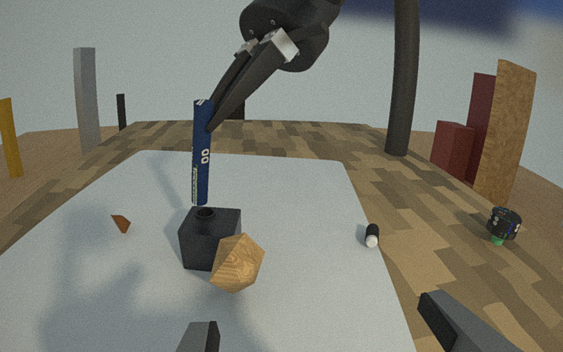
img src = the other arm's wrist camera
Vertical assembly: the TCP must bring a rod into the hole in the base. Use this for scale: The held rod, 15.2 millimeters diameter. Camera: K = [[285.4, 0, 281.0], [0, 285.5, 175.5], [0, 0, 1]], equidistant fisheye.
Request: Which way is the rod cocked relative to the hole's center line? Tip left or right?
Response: Left
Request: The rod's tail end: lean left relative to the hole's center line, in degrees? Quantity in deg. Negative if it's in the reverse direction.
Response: -4
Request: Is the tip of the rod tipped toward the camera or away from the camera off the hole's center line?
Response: Away
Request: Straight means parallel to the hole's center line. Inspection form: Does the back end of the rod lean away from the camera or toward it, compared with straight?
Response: The back end leans 12° toward the camera.
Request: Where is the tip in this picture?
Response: [199, 200]
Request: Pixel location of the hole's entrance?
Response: [205, 211]
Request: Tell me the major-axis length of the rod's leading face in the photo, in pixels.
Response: 16 px
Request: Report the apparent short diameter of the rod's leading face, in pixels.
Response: 10 px
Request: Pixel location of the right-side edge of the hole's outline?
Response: [213, 211]
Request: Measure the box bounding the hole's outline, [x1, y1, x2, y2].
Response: [196, 207, 213, 216]
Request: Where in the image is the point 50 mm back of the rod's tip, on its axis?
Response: [200, 153]
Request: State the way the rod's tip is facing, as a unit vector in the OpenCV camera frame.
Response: [-0.18, 0.83, 0.53]
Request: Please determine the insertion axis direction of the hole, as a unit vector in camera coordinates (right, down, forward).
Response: [-0.05, 0.92, 0.38]
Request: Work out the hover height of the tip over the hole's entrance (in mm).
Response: 11.2 mm
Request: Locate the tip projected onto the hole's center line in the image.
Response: [204, 201]
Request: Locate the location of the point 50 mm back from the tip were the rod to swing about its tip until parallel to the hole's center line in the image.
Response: [196, 149]
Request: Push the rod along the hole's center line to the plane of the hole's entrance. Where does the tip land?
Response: [200, 211]
